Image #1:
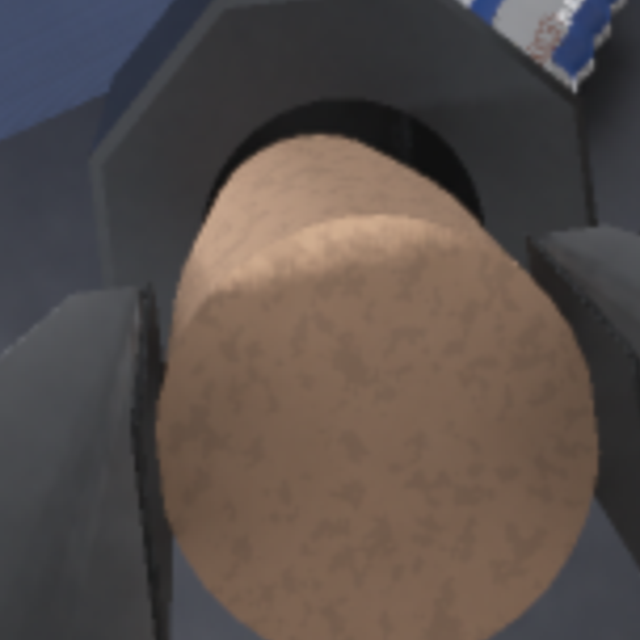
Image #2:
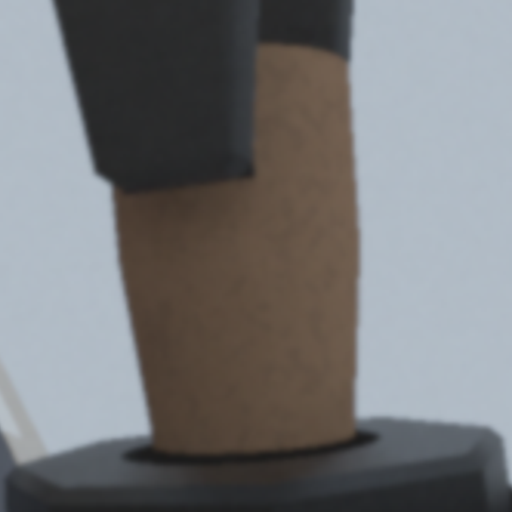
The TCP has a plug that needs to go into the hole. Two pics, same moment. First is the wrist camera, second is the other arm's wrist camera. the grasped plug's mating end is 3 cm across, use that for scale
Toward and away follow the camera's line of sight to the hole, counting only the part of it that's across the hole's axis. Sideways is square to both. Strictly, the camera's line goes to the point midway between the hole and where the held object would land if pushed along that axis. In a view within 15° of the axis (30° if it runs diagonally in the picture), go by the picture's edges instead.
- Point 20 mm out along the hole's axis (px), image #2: [233, 273]
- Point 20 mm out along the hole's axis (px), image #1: [371, 310]

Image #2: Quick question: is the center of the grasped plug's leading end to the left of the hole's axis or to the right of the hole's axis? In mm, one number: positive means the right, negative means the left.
0.5
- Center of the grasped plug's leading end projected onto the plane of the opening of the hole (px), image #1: [318, 249]
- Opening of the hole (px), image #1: [343, 242]
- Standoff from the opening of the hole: 0.3 mm
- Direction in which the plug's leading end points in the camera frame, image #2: [0.07, 0.98, -0.18]
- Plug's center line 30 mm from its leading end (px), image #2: [233, 191]
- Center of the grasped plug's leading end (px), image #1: [318, 250]
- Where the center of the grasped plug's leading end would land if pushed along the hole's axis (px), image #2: [253, 441]

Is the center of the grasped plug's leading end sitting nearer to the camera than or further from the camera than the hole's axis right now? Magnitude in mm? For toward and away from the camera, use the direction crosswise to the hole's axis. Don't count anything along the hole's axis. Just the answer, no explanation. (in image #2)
Further, 2.7 mm

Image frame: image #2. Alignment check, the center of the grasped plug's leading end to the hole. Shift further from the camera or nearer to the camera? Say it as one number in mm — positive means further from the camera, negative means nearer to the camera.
-2.7
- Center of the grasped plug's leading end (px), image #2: [253, 438]
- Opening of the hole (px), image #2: [249, 444]
